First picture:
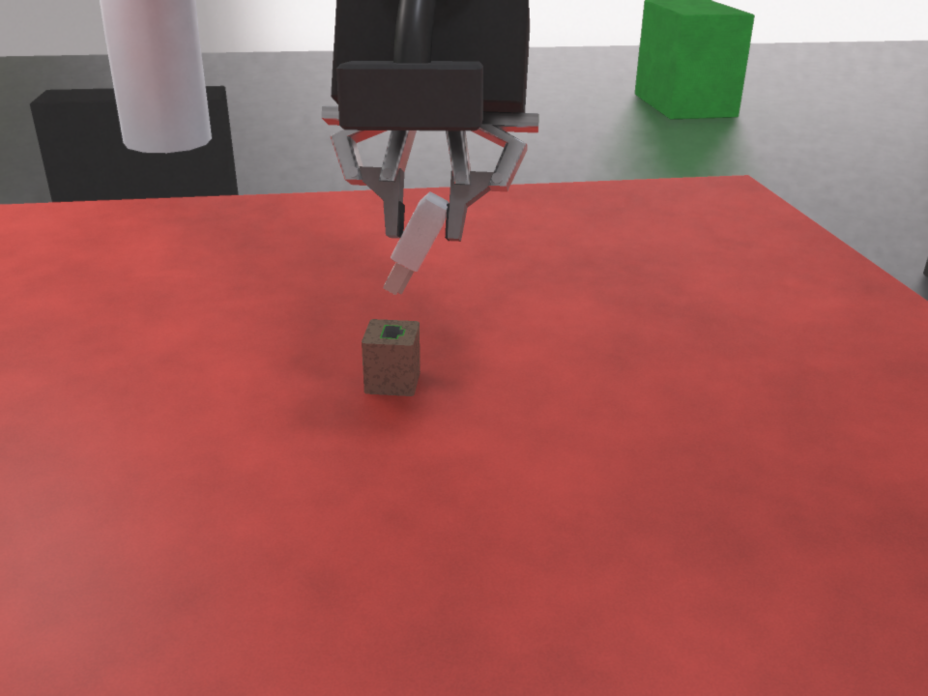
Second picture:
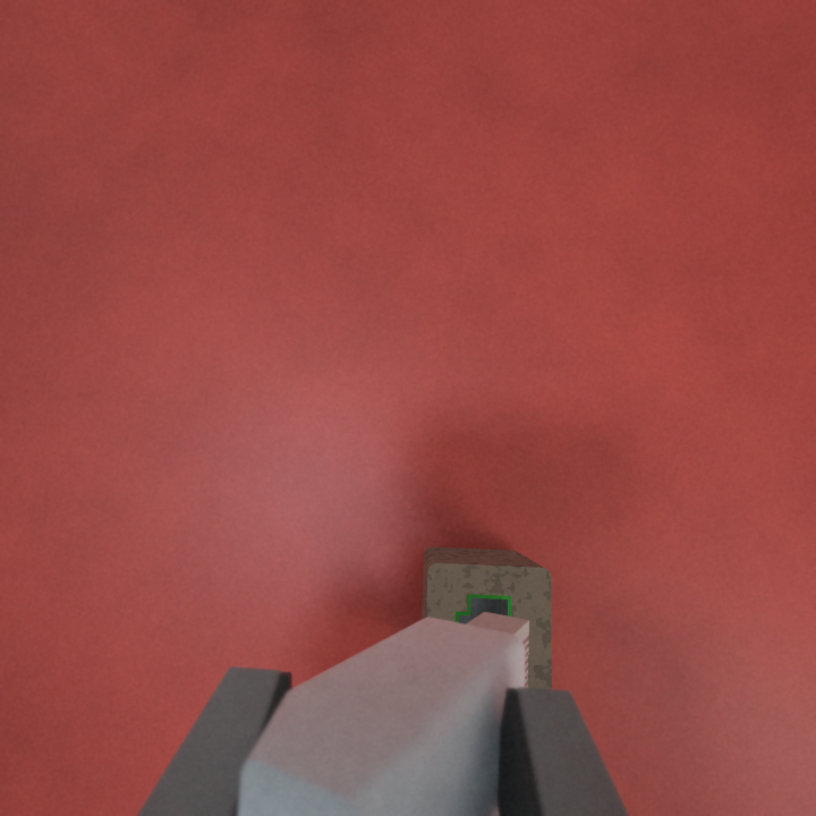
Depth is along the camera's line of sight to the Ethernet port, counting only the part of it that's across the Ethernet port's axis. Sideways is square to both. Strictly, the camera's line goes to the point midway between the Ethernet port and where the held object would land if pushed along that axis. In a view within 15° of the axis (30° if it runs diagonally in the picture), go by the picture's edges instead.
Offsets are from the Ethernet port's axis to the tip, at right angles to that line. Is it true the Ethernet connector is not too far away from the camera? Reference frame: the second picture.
Yes

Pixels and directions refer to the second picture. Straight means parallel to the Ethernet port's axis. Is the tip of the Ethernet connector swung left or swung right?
It's swung right.
